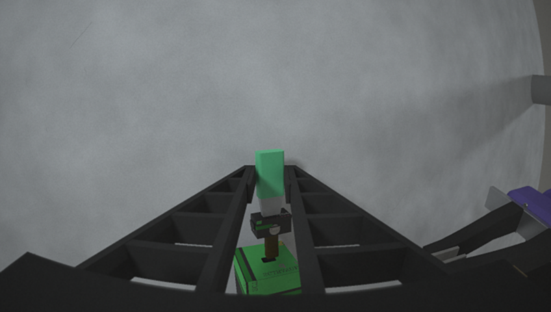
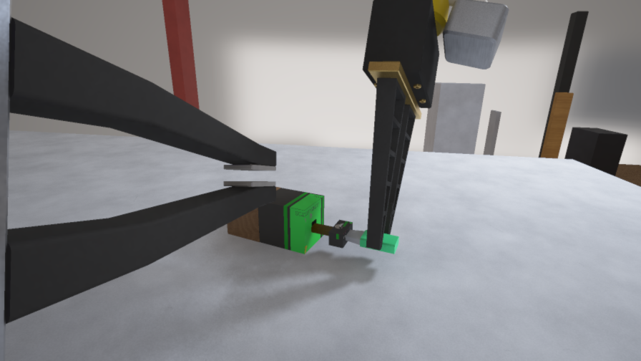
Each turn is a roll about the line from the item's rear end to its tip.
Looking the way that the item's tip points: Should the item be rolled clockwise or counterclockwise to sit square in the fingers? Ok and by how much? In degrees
22.6° clockwise
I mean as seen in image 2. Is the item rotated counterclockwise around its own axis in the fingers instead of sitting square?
Yes
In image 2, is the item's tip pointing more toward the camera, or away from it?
Away
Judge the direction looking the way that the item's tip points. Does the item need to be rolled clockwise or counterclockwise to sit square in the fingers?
Clockwise
